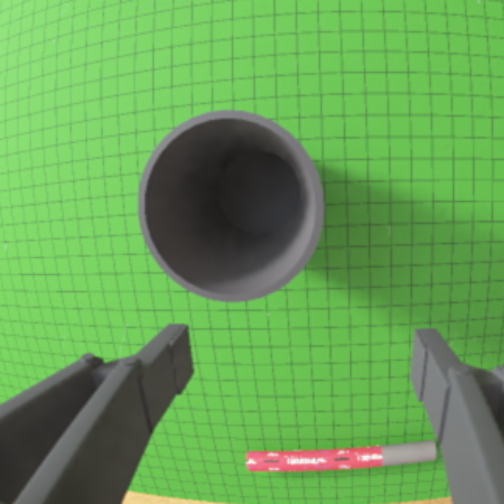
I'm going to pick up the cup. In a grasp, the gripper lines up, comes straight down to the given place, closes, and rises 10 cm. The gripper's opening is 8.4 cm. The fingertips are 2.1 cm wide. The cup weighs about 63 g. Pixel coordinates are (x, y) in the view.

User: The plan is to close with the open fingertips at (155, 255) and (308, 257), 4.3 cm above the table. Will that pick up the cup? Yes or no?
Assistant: No
